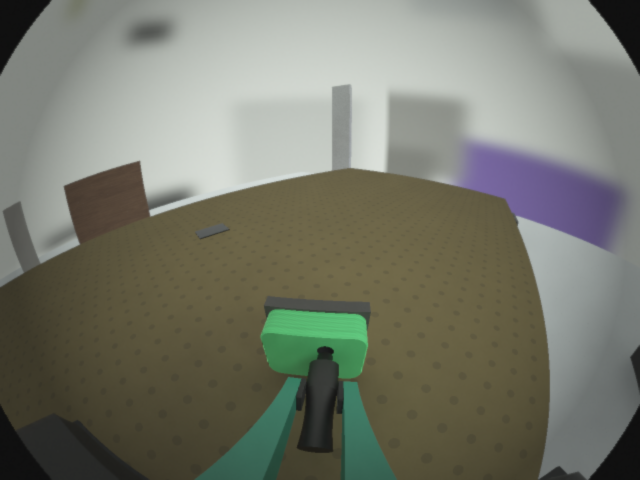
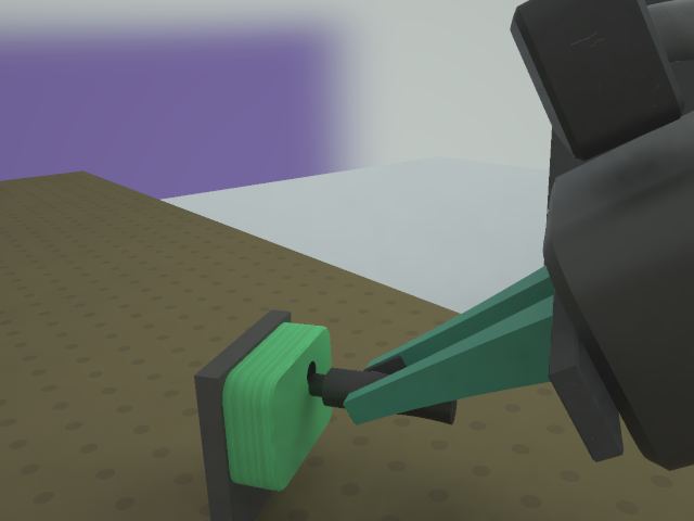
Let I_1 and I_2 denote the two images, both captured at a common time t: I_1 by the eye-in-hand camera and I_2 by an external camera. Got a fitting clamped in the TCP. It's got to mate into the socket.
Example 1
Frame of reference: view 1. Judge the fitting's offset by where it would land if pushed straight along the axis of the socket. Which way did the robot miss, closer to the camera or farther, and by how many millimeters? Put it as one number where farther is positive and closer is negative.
+4 mm
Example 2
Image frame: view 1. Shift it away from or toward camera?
Toward
